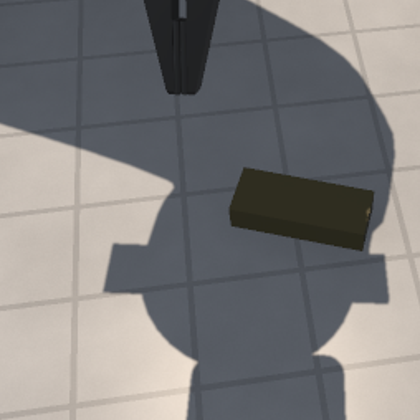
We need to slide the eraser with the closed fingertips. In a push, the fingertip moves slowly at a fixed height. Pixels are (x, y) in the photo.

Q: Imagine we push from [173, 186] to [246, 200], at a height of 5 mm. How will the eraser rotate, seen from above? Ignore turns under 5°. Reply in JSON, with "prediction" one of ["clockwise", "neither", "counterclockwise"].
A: {"prediction": "neither"}
